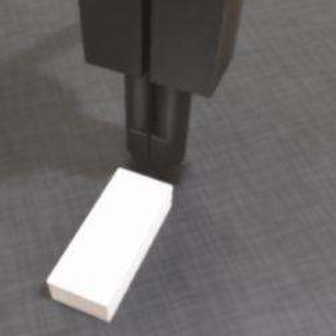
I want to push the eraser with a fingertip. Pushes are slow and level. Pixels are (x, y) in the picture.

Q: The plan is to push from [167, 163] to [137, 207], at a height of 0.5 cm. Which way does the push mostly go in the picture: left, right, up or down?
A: down

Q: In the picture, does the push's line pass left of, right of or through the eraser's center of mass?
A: Through it

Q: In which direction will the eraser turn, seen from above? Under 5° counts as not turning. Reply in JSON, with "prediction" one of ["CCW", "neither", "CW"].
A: {"prediction": "neither"}
